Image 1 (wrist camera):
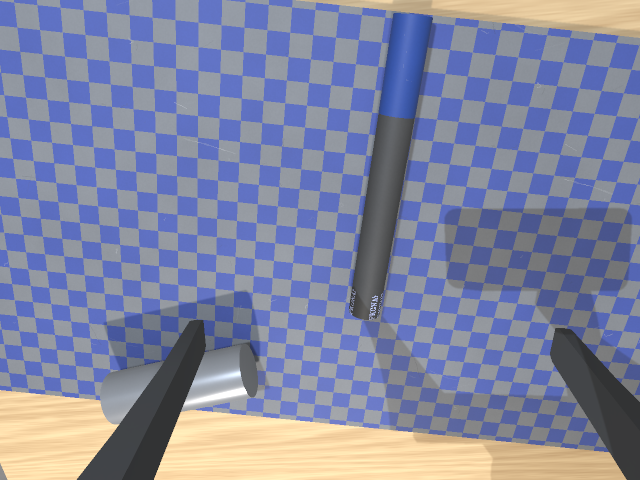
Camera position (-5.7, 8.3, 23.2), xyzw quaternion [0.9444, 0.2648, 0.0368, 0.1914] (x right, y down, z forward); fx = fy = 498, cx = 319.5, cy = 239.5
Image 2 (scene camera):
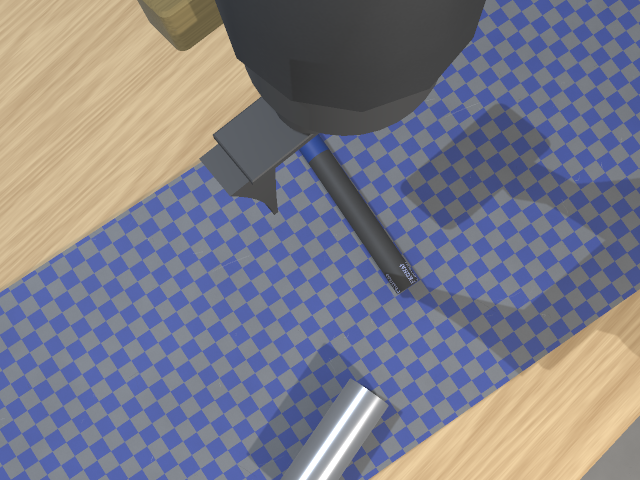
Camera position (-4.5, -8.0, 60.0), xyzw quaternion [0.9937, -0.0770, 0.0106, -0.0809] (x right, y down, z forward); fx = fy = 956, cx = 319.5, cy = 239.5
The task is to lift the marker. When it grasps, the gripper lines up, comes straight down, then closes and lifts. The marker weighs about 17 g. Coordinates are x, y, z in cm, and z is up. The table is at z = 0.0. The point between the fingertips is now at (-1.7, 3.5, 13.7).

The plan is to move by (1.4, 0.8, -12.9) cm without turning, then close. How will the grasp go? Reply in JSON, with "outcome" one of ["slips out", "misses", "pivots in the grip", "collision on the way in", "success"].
{"outcome": "success"}

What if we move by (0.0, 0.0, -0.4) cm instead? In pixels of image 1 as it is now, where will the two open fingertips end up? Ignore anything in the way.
(208, 325) and (545, 332)

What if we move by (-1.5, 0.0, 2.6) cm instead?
(88, 378) and (545, 390)

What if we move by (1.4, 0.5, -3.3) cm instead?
(284, 279) and (556, 284)

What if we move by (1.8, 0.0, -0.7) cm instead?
(276, 349) and (597, 356)

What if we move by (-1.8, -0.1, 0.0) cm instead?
(128, 297) and (484, 305)

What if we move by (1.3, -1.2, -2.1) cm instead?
(246, 344) and (529, 351)
